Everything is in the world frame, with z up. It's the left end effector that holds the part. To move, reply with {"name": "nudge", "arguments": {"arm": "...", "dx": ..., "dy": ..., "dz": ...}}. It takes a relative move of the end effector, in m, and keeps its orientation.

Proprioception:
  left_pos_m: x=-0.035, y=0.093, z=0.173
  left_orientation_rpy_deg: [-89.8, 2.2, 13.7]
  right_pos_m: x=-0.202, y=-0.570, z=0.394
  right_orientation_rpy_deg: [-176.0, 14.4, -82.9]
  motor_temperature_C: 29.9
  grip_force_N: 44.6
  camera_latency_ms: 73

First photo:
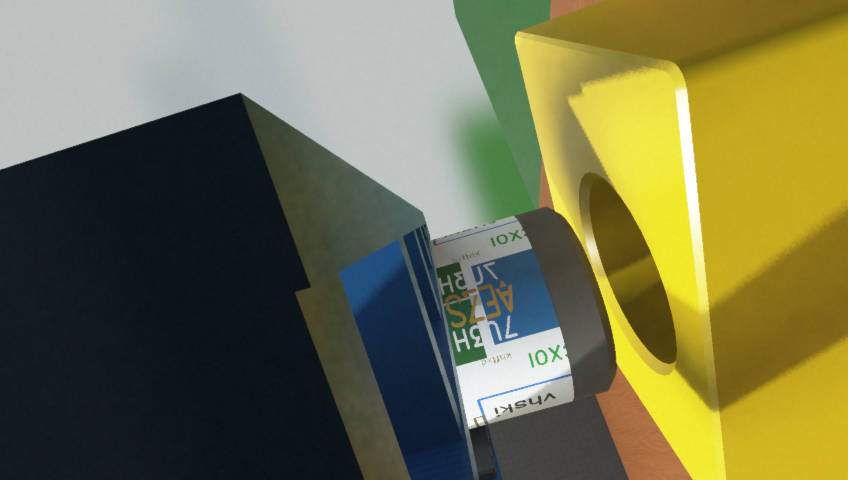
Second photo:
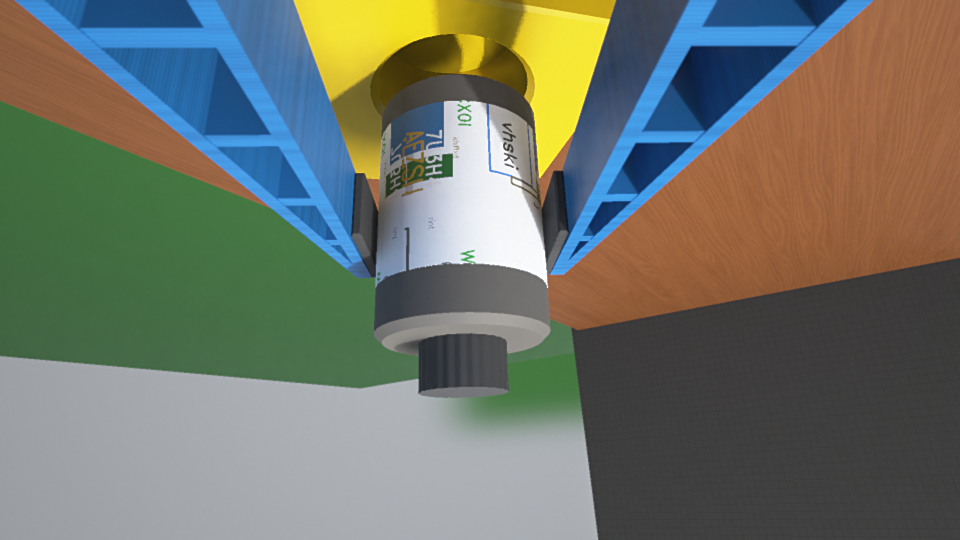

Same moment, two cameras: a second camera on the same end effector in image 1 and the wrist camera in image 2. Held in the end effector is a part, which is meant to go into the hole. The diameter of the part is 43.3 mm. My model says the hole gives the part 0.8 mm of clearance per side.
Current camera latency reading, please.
73 ms
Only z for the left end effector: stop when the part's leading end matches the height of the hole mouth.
{"name": "nudge", "arguments": {"arm": "left", "dx": 0.000, "dy": 0.000, "dz": -0.011}}
